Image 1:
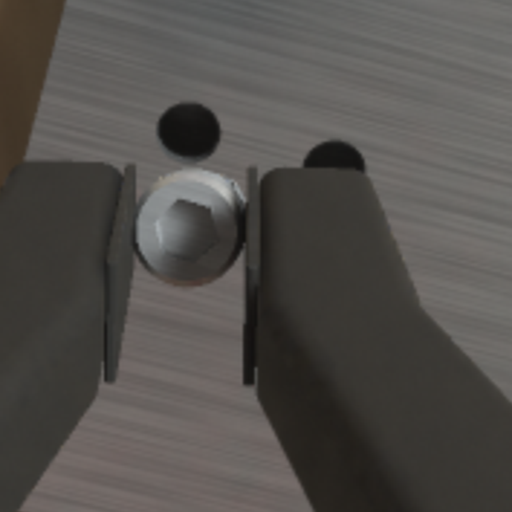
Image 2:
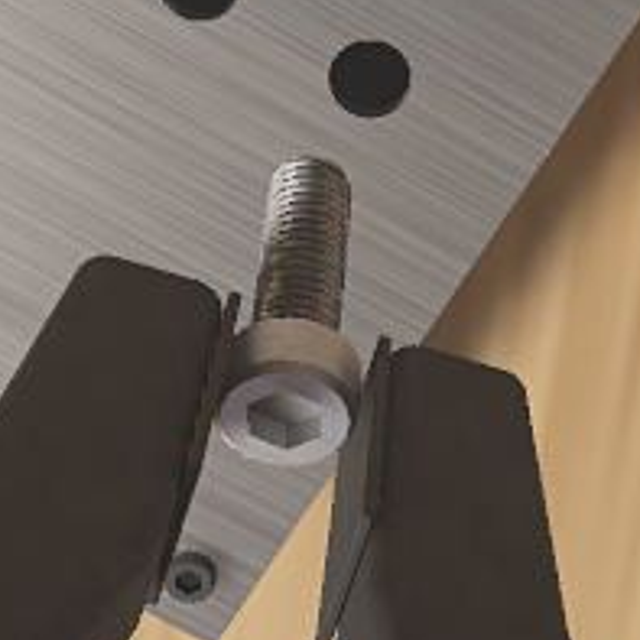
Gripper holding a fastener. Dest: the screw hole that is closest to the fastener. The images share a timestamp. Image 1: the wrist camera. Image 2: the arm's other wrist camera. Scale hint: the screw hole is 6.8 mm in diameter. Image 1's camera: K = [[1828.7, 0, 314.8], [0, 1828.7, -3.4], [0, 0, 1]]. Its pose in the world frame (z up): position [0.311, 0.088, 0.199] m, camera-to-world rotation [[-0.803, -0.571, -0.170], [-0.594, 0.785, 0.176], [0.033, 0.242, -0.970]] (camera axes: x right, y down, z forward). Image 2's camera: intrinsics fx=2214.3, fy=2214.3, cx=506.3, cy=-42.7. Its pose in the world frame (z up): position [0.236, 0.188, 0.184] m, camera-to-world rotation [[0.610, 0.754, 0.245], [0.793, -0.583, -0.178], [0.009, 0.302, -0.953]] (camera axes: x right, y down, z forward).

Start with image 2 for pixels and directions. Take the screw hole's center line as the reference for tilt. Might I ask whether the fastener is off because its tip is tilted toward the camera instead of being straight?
Yes
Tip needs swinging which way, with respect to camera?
Away from the camera.
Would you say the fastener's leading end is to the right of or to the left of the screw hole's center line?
Left
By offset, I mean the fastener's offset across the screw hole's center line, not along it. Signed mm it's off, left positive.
3.1 mm
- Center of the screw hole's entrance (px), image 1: (188, 133)
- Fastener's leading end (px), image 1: (212, 204)
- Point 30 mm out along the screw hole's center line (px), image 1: (177, 238)
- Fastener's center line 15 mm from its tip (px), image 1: (196, 220)
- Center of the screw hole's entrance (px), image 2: (370, 79)
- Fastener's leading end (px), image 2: (311, 186)
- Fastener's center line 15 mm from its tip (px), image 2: (295, 330)
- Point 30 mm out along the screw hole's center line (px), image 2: (348, 234)
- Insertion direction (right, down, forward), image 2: [-0.01, -0.30, 0.95]
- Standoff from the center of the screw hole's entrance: 22.6 mm
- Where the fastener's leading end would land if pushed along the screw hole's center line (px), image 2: (332, 74)
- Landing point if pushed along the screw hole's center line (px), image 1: (217, 128)
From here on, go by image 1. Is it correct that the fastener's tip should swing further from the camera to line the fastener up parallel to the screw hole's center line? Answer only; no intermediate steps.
No
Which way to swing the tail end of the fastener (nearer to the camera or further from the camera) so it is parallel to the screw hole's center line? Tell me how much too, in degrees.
15° further
